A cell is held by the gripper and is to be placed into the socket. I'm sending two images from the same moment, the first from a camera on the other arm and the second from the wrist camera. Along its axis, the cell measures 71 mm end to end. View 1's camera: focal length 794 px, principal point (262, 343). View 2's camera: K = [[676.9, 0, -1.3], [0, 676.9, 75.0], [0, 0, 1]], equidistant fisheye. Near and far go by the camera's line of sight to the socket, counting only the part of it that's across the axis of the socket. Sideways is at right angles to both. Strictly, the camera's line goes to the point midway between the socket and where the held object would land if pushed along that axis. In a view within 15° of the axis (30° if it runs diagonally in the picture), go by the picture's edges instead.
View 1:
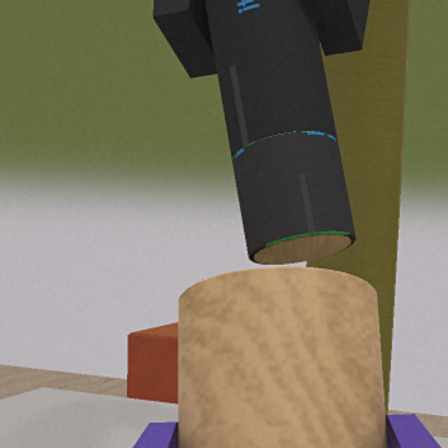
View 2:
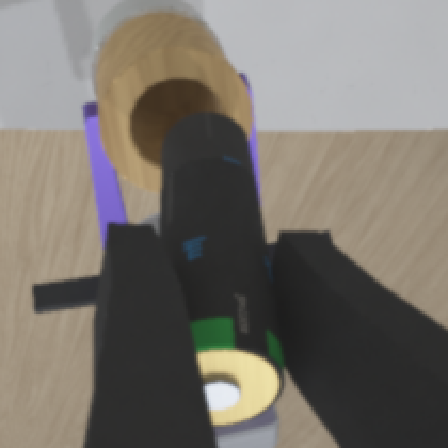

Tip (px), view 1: (302, 250)
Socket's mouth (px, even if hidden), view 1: (277, 300)
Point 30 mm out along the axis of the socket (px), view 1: (272, 160)
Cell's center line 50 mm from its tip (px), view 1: (259, 10)
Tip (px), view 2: (205, 150)
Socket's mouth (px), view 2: (177, 124)
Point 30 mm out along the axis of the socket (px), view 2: (195, 177)
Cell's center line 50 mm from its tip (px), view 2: (215, 300)
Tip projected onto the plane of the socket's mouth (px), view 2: (200, 136)
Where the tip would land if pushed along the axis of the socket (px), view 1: (304, 292)

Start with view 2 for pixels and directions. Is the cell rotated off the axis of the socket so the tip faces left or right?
Right

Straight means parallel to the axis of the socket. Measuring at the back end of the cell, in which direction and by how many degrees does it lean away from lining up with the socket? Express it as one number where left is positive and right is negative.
+9°

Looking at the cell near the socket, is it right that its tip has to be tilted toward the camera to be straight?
No

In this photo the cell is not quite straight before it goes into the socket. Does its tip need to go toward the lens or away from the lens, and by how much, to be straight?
Away from the lens, 6°

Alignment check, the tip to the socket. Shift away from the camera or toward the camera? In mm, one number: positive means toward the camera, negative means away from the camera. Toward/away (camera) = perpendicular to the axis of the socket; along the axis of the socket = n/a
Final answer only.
5.3

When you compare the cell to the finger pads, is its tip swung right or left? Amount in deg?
Right, 9°

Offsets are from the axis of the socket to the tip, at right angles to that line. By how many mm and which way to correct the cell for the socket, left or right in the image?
4.2 mm left

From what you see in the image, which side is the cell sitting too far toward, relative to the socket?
The right
